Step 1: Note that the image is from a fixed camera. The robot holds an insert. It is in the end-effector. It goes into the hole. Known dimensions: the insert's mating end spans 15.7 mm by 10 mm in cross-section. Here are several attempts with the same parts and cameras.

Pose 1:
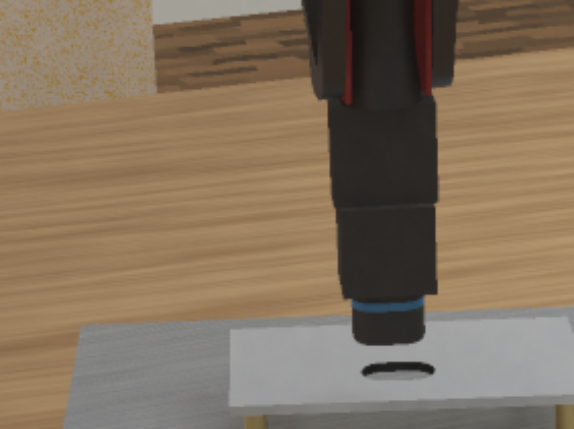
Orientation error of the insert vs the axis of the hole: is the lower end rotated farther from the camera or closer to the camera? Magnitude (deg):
0°
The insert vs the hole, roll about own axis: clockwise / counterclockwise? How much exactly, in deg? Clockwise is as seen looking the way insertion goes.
Counterclockwise, 2°

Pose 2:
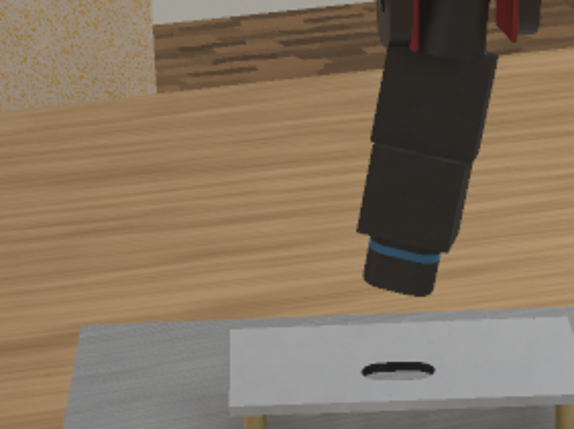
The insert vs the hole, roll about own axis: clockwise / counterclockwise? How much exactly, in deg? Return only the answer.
Clockwise, 14°

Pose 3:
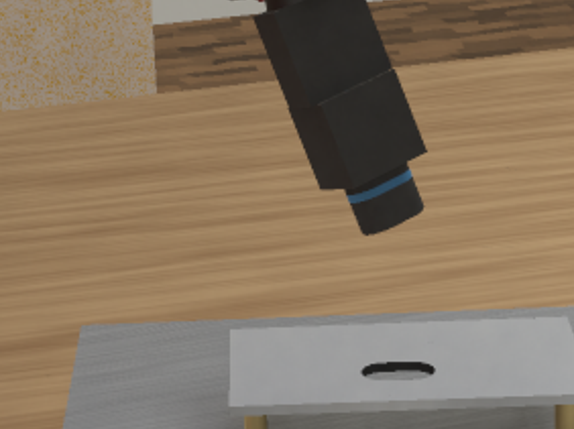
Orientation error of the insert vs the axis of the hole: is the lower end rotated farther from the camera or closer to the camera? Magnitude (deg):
Closer, 7°
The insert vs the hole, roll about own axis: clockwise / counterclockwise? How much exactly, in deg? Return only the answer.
Counterclockwise, 30°

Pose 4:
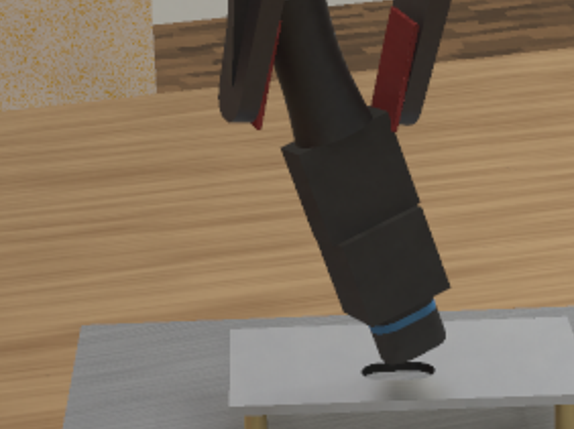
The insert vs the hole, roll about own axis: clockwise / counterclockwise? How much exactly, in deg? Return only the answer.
Counterclockwise, 23°
